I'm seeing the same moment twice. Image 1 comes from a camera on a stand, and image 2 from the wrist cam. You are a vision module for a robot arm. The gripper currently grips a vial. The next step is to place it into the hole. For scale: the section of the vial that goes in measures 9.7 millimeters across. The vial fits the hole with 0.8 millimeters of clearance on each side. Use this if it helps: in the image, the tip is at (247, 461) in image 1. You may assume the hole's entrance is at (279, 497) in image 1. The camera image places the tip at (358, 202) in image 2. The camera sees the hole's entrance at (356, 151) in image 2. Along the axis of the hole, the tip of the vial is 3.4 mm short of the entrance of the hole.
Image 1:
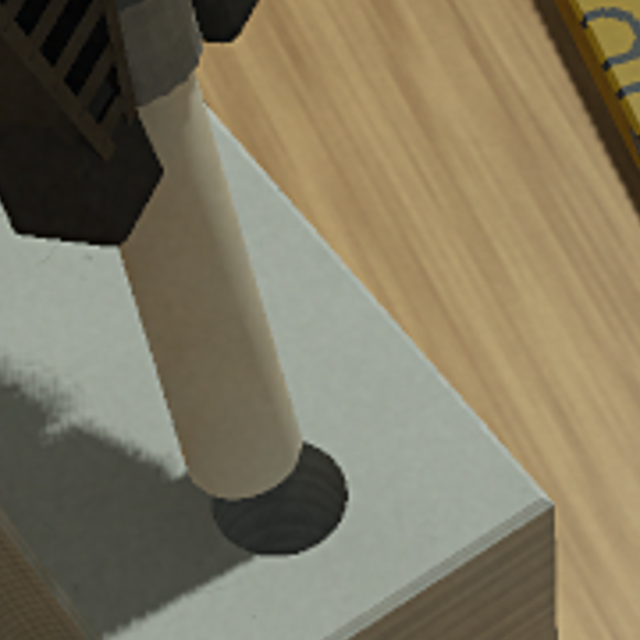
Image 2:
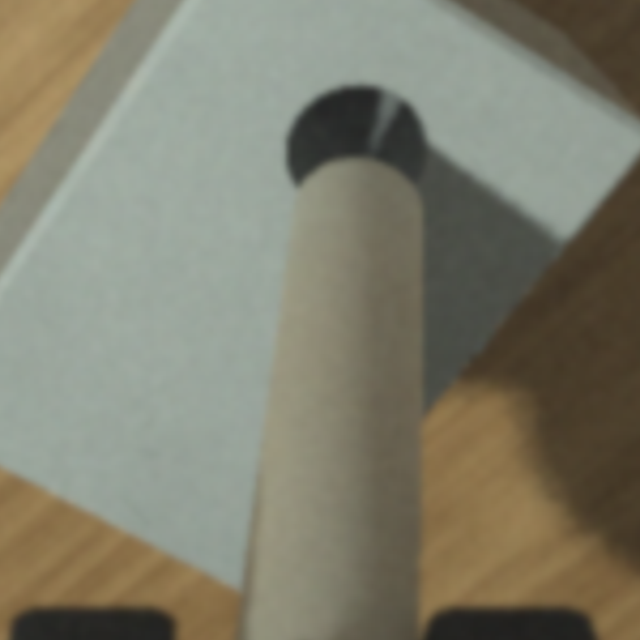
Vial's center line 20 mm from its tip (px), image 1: (189, 271)
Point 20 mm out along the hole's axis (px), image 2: (400, 281)
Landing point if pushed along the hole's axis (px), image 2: (352, 183)
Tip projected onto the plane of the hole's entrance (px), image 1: (249, 485)
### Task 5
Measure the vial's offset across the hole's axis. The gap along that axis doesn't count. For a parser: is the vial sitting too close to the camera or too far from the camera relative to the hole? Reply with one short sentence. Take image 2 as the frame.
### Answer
It is too far from the camera.
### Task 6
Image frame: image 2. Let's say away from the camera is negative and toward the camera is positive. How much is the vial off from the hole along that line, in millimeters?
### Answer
-2.5 mm
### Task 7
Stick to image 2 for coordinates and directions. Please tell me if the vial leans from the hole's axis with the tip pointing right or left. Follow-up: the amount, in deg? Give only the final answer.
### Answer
14° right
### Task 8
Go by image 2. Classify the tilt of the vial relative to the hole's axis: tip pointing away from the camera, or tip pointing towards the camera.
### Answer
Towards
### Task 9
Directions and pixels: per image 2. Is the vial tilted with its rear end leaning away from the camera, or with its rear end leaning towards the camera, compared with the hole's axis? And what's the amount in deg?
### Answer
11° away
